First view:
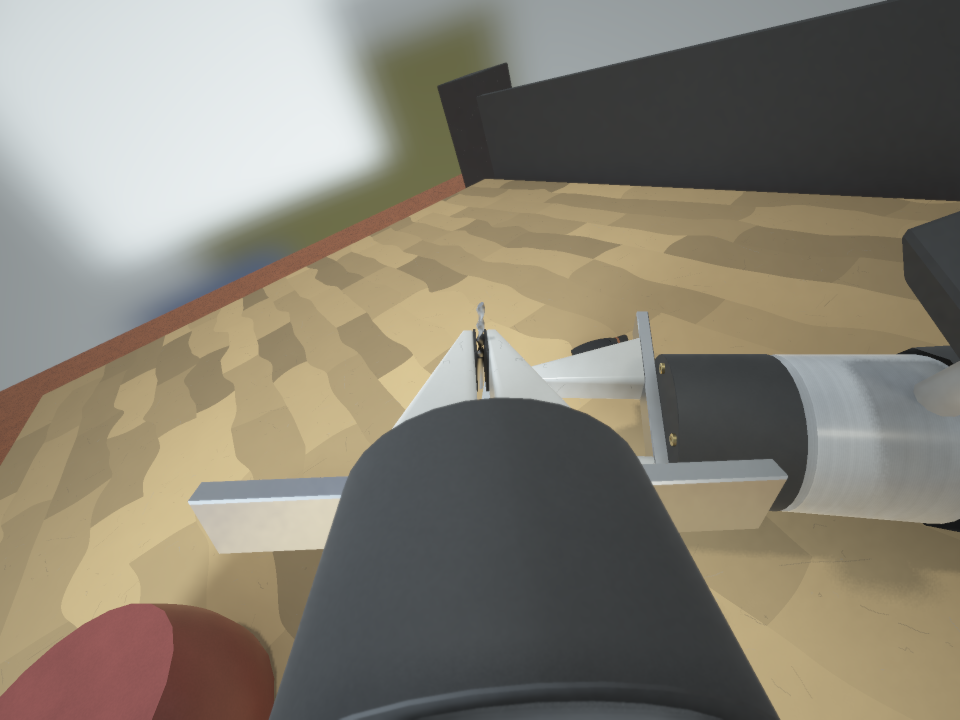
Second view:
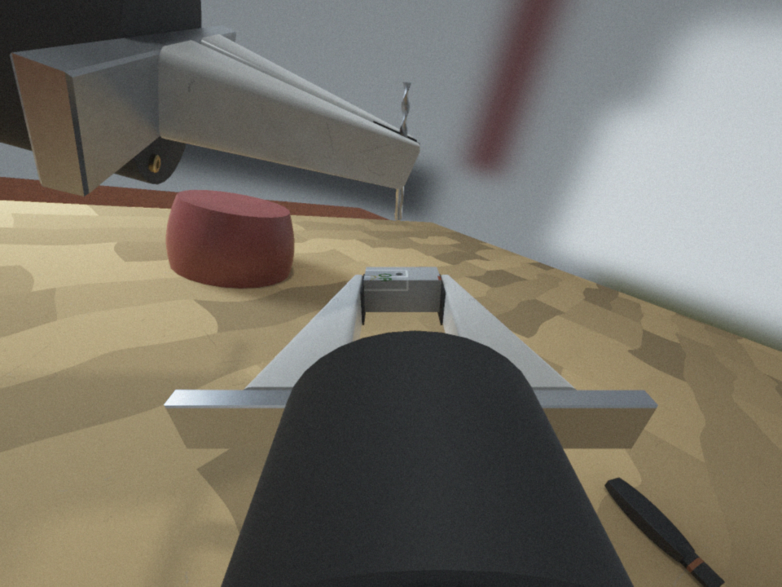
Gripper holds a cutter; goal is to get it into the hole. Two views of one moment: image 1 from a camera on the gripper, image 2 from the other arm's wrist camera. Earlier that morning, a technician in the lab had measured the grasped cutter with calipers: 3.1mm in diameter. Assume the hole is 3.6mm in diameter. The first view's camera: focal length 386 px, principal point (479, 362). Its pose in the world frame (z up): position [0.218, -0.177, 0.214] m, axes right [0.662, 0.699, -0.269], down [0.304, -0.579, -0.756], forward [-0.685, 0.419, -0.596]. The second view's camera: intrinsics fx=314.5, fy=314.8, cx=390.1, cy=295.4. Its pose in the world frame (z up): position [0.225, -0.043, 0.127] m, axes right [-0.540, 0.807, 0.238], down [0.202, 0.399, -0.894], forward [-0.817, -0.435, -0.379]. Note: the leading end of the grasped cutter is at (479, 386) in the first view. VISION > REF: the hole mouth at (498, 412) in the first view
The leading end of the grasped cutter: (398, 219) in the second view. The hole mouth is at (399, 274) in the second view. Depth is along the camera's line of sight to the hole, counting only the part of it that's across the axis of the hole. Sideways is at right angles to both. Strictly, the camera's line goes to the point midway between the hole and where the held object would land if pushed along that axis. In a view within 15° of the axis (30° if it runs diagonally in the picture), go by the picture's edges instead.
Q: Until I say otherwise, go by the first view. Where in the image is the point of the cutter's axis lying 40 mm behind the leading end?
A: (480, 323)

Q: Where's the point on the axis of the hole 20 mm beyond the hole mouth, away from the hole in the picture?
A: (487, 390)

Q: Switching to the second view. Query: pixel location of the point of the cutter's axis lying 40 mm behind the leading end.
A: (405, 114)

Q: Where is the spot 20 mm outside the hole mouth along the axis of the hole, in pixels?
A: (399, 230)

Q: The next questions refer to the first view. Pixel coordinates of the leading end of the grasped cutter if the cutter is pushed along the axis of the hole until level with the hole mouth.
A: (493, 413)

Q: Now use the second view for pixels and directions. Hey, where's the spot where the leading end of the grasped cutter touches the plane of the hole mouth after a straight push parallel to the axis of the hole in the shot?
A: (397, 272)

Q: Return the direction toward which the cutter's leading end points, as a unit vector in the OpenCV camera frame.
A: [-0.04, 0.75, 0.66]

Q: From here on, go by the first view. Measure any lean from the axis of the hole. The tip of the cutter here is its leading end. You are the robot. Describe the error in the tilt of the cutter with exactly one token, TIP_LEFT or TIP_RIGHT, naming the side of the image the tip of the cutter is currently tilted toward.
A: TIP_LEFT

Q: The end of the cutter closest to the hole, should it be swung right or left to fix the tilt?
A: It should be swung right.
